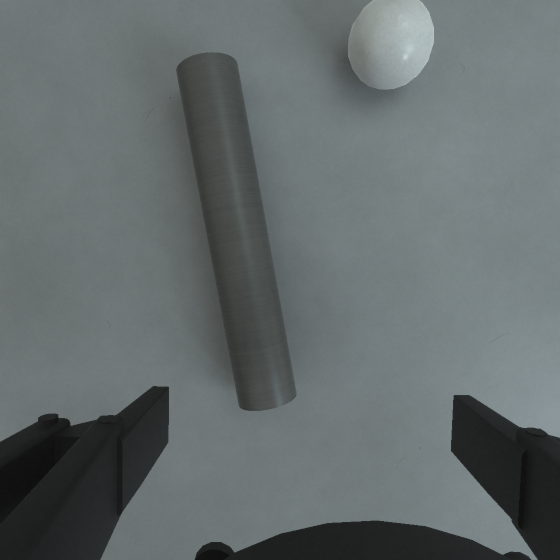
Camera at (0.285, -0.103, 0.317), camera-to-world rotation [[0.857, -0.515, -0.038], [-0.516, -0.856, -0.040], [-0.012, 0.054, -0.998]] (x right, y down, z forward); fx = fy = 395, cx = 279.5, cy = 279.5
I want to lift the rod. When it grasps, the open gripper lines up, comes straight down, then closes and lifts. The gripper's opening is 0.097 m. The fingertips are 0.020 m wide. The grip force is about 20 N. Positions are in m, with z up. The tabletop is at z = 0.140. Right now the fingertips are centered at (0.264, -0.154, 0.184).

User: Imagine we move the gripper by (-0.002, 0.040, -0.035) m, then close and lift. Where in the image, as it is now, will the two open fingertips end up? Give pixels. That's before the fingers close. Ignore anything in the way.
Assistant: (140, 306) and (366, 312)

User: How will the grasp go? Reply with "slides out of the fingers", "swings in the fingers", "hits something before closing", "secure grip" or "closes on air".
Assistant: secure grip
